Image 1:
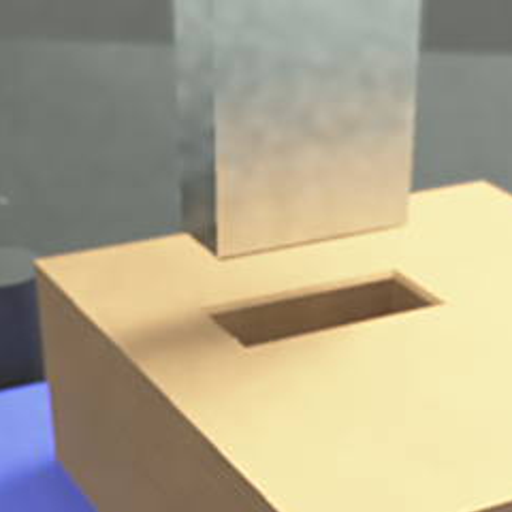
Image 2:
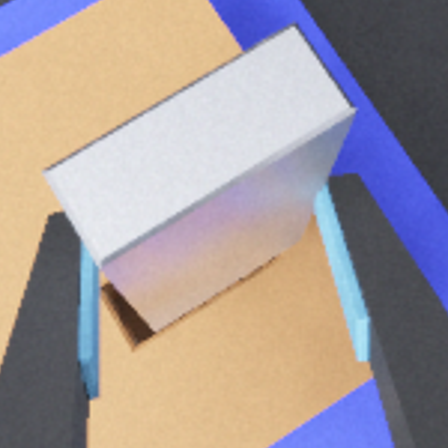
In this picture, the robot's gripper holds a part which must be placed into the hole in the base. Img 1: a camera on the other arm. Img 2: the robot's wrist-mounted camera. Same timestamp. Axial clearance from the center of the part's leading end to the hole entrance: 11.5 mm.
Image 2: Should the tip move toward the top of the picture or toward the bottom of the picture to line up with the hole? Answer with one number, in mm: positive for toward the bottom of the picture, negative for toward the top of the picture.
0.5

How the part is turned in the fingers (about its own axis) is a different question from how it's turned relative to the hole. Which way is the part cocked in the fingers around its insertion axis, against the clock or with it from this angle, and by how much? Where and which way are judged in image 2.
Against the clock, 24°

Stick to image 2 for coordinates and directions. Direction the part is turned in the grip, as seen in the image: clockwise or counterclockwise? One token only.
counterclockwise

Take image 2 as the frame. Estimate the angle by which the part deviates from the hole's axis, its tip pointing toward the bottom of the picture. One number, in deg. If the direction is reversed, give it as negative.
0

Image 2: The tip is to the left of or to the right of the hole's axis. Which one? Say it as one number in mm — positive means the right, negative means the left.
4.2
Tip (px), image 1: (296, 231)
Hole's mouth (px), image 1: (324, 306)
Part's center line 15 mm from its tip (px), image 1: (297, 125)
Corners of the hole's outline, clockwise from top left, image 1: (206, 309), (392, 271), (439, 302), (247, 344)
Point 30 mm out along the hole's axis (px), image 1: (329, 100)
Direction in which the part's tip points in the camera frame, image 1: [-0.03, 0.83, 0.55]
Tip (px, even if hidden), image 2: (211, 259)
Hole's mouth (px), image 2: (190, 270)
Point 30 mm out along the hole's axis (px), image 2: (183, 245)
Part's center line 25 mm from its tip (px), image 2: (209, 236)
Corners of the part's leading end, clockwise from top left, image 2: (127, 278), (264, 193), (294, 240), (157, 327)
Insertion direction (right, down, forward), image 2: [-0.01, 0.28, 0.96]
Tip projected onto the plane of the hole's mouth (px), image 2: (212, 268)
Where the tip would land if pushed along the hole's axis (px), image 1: (295, 306)

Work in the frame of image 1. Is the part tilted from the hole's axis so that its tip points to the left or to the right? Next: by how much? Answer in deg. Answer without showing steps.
0 deg
